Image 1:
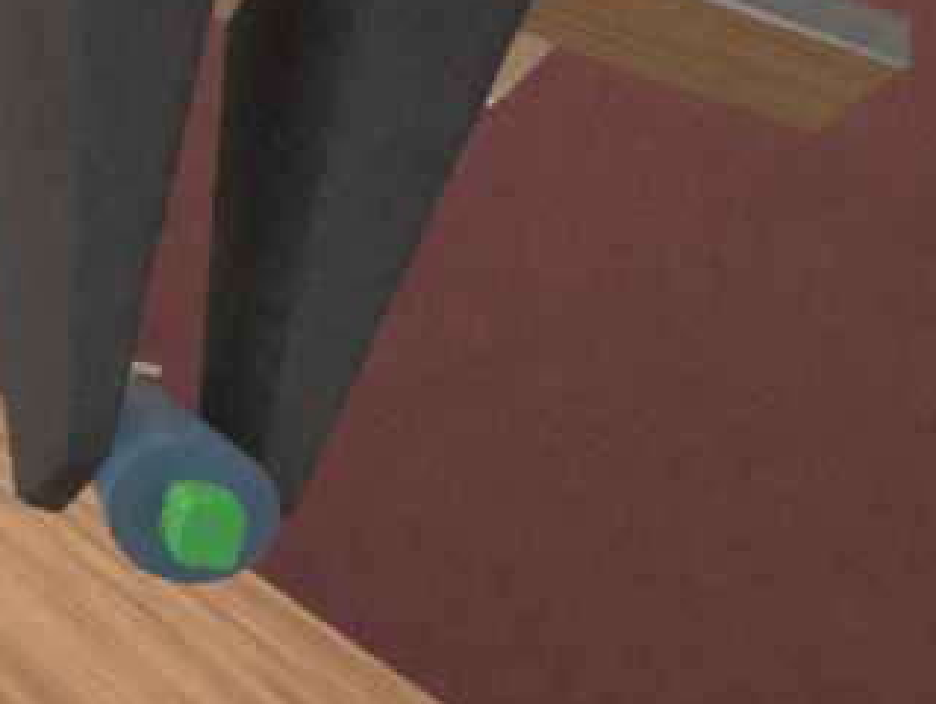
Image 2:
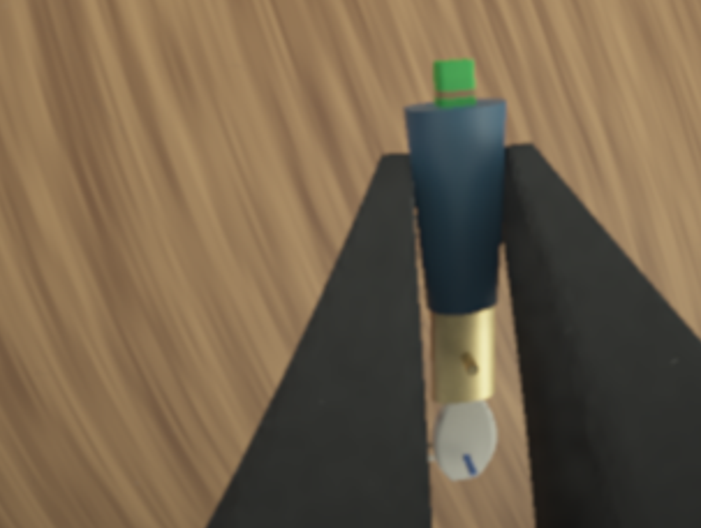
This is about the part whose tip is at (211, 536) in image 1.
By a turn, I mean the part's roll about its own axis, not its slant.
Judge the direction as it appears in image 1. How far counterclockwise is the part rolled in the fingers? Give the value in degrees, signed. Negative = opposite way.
+8

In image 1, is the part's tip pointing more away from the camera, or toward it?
toward

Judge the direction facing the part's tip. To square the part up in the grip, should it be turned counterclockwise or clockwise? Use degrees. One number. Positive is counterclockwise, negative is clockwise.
-8

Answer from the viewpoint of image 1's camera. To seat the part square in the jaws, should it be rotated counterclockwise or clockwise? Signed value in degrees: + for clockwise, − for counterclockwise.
+8
